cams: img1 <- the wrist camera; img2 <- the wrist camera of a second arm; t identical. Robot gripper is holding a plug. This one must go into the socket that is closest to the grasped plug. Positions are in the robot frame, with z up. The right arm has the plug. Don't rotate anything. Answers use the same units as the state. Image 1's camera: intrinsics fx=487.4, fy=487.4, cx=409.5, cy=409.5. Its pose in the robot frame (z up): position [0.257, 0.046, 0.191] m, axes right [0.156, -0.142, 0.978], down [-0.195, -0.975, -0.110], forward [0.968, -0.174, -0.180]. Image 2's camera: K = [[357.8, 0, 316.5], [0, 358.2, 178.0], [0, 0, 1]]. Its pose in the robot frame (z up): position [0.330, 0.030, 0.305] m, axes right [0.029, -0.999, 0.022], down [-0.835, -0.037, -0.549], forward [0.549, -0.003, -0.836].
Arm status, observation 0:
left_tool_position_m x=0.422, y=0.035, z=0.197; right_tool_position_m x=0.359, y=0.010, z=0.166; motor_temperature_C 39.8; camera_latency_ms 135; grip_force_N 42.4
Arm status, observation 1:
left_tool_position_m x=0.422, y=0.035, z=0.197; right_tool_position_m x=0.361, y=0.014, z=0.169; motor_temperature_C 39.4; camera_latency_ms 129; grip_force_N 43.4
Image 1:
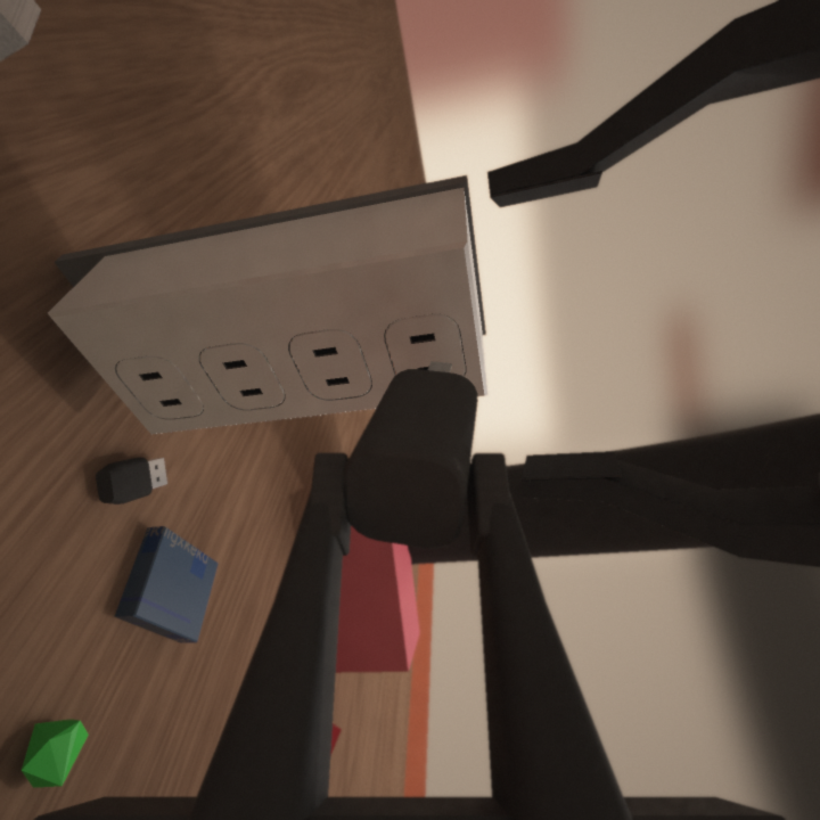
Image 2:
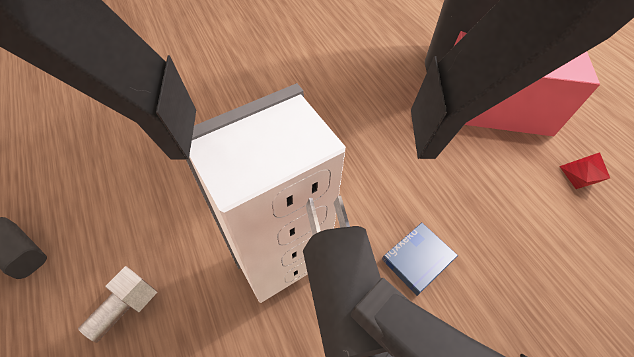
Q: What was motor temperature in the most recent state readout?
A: 39.4 C

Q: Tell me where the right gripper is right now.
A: x=0.361, y=0.014, z=0.169
